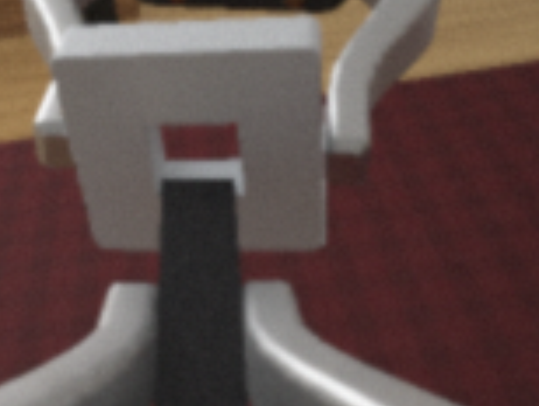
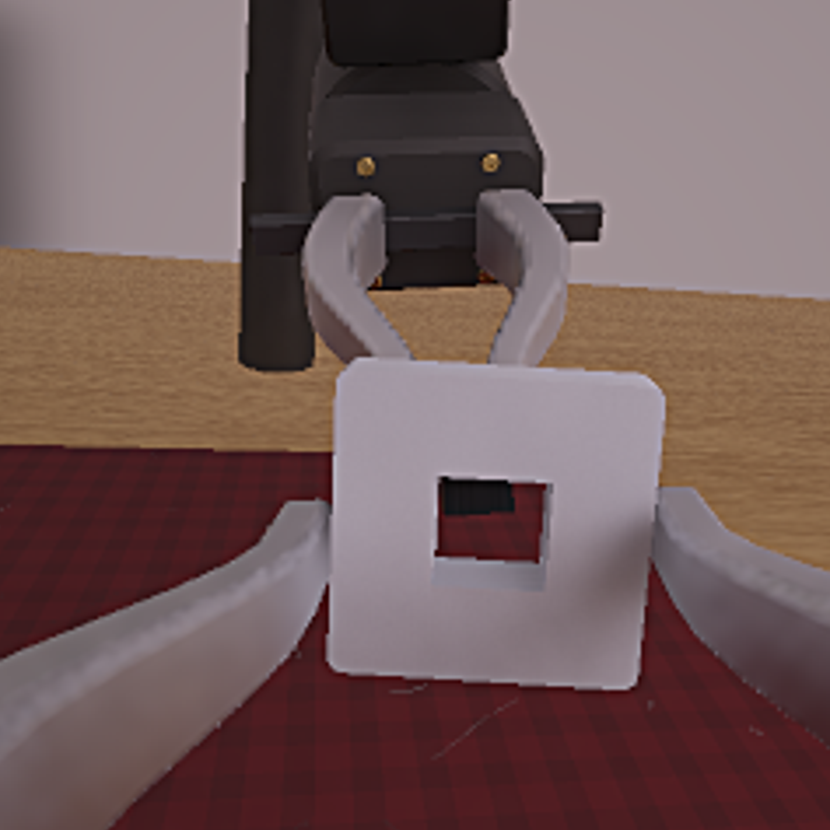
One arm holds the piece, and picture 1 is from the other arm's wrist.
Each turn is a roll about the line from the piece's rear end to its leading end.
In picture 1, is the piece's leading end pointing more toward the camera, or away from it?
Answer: toward
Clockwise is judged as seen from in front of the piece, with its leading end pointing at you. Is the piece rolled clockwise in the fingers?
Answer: no
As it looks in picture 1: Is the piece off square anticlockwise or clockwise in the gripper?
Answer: anticlockwise
